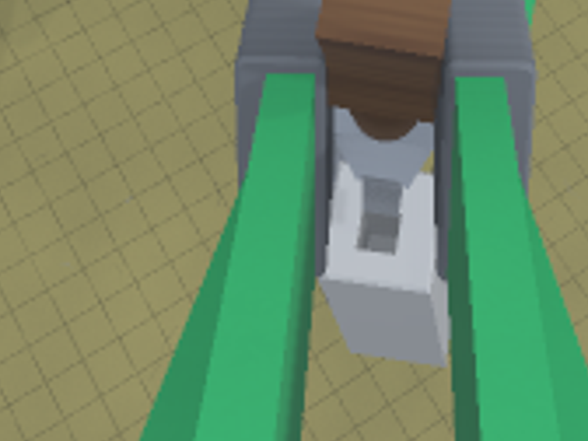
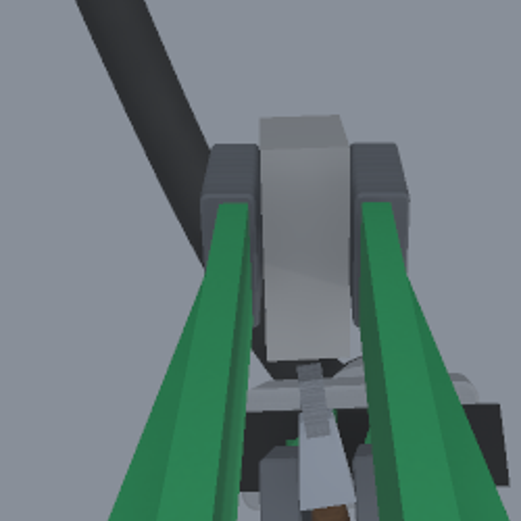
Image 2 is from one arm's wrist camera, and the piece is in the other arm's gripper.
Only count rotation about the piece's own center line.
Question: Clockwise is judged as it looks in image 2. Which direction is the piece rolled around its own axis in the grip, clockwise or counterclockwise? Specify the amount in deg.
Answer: Counterclockwise, 8.5°
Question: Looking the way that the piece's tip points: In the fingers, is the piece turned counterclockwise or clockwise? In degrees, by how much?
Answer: Clockwise, 8.5°
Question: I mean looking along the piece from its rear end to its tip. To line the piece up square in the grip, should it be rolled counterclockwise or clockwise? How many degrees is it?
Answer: Counterclockwise, 8.5°
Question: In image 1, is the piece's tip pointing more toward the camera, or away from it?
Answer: Away
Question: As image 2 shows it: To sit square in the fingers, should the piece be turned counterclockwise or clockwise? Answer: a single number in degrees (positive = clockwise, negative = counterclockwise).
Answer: 8.5
